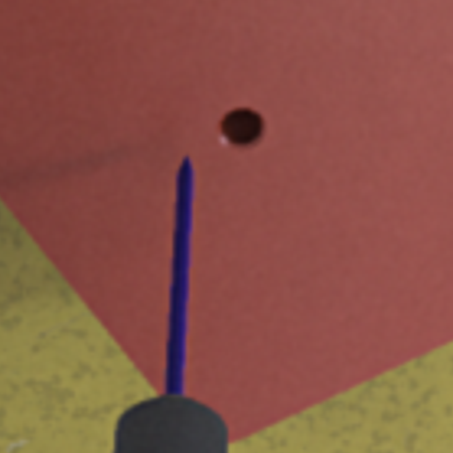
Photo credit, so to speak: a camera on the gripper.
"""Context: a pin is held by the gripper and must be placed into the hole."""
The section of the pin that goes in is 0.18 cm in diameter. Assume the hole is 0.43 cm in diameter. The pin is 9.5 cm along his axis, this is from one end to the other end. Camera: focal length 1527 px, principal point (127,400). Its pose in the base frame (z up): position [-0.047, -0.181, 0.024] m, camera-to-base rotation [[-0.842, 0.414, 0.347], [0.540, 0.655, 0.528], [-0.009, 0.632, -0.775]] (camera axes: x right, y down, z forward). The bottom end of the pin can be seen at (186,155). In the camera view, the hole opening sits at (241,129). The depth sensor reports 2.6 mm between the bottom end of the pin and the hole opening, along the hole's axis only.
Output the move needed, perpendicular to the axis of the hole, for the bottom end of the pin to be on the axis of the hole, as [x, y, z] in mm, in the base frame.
[-5.8, 1.7, 0.0]

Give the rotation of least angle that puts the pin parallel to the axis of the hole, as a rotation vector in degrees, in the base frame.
[8, -9, 0]

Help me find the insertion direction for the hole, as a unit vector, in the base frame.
[0.00, 0.00, -1.00]

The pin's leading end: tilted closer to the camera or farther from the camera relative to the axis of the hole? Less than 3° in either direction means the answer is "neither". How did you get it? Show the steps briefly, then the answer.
Leading end at (186,155)
30 mm back along its center line: (174,374)
If it were straight, that would be at (193,326)
The difference has a component of 50.8 px farther from the camera
At about 8.8 px/mm, that's 50.8 / 8.8 = 5.8 mm
Its back end leans asin(5.8 / 30) = 11° that way, so its leading end points closer to the camera
Answer: Closer

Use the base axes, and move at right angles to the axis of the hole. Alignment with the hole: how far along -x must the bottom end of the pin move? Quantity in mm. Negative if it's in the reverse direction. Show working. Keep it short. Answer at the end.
Move right ≈ 5.9 mm, along [-0.89, 0.46, 0.00]
Move farther from the camera ≈ -1.1 mm, along [0.46, 0.89, 0.00]
x: 5.9 × -0.89 + -1.1 × 0.46 = -5.8 mm
Answer: 5.8

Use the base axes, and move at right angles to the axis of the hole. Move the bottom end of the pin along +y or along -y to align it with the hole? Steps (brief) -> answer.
Move right ≈ 5.9 mm, along [-0.89, 0.46, 0.00]
Move farther from the camera ≈ -1.1 mm, along [0.46, 0.89, 0.00]
y: 5.9 × 0.46 + -1.1 × 0.89 = 1.7 mm
Answer: +y
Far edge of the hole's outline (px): (242,147)
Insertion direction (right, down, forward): [0.01, -0.63, 0.77]
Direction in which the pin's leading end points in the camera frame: [0.06, -0.77, 0.63]
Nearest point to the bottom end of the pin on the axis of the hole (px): (242,141)
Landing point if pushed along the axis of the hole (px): (186,143)
